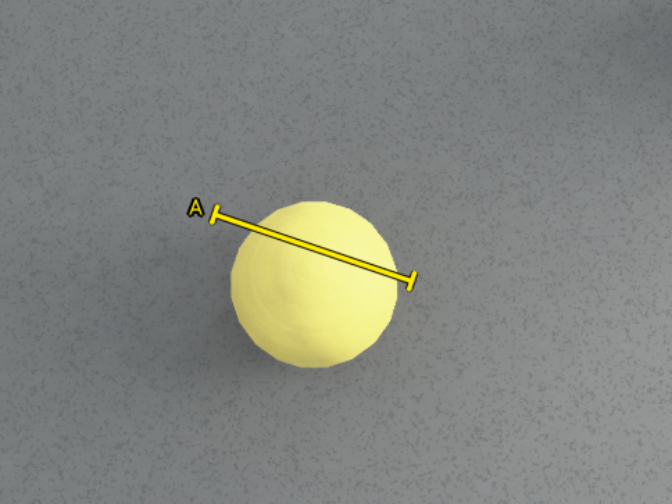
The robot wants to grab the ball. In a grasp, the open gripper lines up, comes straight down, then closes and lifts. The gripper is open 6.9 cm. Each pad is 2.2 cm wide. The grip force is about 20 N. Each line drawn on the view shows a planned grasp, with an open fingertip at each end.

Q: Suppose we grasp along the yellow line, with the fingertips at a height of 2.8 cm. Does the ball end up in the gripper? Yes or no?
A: Yes
